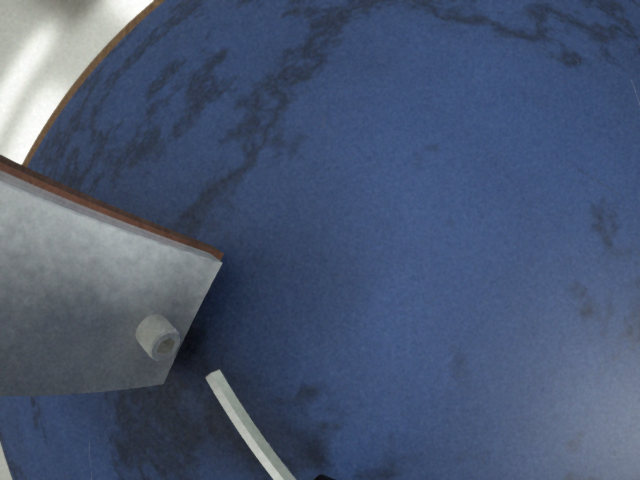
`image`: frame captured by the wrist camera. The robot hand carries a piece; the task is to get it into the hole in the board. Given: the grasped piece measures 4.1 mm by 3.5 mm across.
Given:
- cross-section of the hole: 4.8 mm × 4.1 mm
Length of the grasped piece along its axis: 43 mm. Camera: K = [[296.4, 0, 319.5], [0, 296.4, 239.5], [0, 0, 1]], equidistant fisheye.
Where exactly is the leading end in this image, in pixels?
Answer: [213, 373]
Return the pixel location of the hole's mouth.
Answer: [166, 346]
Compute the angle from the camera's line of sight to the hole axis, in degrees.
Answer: 55°
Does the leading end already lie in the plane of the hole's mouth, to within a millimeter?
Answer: No
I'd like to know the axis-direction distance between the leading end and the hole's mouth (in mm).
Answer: 9 mm
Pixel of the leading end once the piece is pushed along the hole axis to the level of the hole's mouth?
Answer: [186, 346]
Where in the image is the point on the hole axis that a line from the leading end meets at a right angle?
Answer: [193, 376]
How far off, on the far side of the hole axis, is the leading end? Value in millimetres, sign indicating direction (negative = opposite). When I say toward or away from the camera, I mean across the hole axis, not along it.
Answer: +5
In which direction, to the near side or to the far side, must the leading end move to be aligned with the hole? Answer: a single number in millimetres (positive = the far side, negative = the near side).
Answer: -5
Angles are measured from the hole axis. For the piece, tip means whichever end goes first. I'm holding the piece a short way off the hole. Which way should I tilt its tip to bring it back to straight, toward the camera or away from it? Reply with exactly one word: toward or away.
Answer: away
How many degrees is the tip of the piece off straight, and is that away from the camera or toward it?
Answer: 12°, toward the camera
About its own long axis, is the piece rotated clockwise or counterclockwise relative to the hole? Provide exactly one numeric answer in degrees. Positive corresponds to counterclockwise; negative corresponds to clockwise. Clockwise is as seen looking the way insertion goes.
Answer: 0
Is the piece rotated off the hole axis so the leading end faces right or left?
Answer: Right
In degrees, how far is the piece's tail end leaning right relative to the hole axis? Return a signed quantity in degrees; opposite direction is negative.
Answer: -17
